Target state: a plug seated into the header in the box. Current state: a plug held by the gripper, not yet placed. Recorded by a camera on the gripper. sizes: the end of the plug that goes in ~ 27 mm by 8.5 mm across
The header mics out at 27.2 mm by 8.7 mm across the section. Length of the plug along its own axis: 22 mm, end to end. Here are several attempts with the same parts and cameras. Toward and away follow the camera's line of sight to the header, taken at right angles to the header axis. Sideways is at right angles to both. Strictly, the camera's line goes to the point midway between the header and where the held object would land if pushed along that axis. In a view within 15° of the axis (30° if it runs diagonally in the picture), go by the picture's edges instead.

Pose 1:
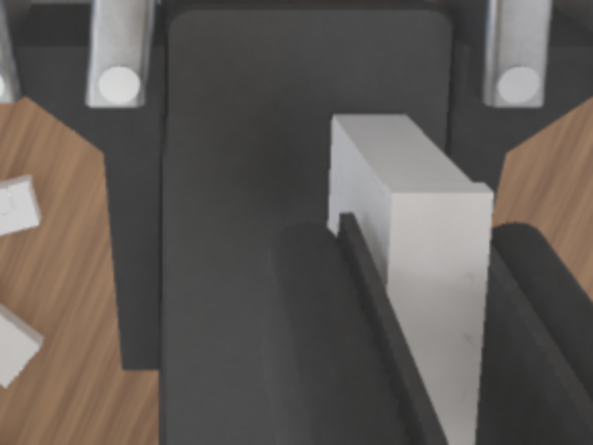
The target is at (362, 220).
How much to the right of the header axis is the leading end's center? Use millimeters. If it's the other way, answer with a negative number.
0.0

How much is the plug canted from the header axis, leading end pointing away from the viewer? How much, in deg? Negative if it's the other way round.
0

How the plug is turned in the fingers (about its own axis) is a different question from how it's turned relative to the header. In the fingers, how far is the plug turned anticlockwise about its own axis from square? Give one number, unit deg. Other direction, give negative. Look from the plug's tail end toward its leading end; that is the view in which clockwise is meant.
0

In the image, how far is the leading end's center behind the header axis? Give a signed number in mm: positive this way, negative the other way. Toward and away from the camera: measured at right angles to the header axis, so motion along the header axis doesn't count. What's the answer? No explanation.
0.0

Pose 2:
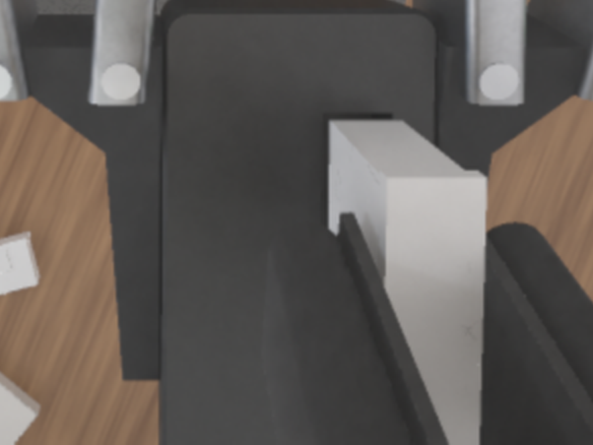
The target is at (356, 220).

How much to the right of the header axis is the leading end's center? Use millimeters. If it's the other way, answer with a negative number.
0.0

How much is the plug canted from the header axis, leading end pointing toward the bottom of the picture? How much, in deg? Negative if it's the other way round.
0

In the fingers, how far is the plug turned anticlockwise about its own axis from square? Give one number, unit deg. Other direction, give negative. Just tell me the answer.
0

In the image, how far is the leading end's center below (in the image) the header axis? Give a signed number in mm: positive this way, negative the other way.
-0.1

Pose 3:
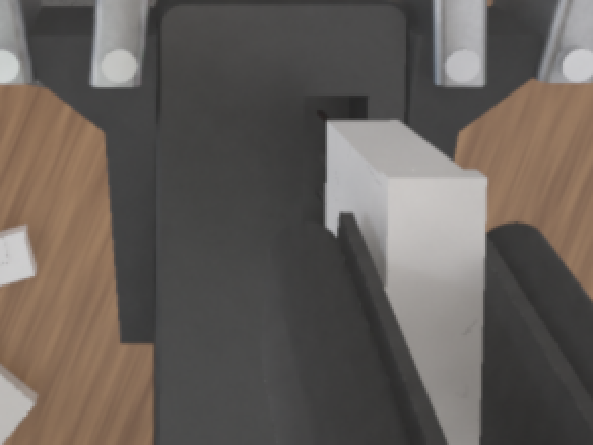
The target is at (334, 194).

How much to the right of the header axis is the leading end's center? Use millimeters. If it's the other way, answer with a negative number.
0.0

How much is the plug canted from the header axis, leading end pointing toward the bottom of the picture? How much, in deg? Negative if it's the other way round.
0

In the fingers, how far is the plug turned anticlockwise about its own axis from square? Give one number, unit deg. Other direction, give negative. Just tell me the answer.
0

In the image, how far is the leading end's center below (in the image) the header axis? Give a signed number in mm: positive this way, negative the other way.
0.0

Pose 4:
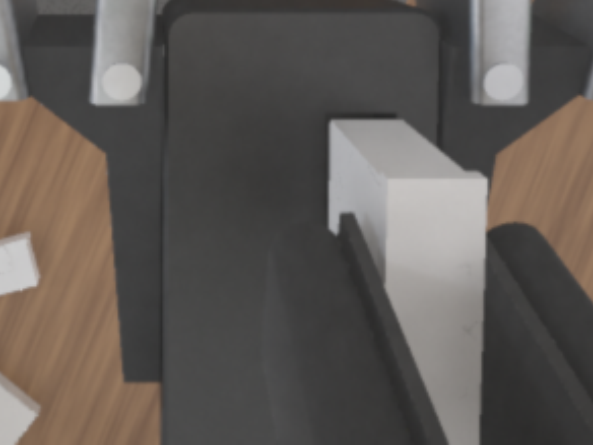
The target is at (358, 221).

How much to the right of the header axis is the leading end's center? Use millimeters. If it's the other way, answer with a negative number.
-0.1

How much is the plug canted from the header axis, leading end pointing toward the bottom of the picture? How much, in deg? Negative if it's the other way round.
0

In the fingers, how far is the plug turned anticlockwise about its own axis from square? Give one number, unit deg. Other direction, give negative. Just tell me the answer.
0

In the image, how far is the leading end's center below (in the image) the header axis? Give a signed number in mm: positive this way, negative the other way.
0.0

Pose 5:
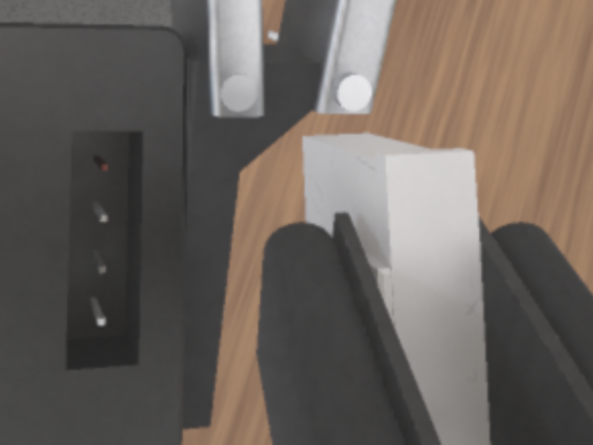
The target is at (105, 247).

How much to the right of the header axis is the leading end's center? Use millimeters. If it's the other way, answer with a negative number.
27.8

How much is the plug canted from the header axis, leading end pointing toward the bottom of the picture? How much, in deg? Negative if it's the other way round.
1

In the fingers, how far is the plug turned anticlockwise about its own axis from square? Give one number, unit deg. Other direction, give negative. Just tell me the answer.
1

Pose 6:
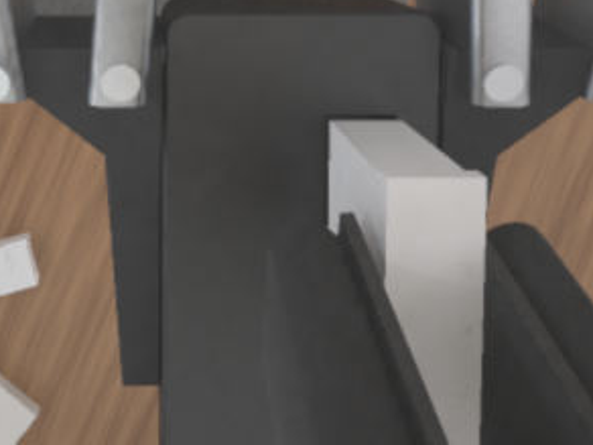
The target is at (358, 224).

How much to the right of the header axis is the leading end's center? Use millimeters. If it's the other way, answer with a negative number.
0.0

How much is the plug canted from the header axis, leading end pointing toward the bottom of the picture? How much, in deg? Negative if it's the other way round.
0

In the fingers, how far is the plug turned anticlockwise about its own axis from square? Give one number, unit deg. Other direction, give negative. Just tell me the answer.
0

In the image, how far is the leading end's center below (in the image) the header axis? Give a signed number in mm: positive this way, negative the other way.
0.0

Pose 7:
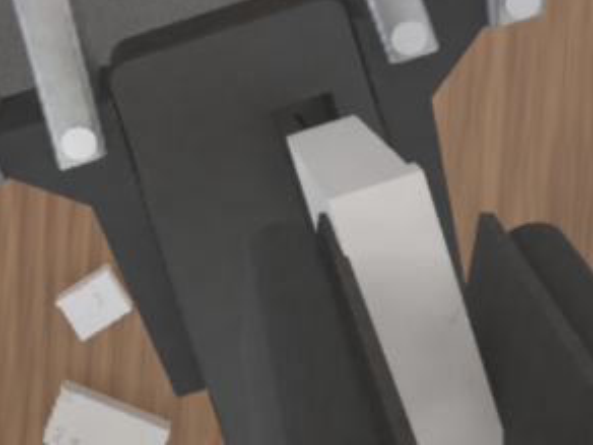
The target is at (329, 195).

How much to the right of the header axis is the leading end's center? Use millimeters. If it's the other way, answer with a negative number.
0.0

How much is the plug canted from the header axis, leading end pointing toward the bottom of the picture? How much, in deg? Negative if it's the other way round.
0

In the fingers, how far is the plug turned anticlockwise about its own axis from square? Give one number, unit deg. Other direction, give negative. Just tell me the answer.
18

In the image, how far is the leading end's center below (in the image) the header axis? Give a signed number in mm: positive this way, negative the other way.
0.0
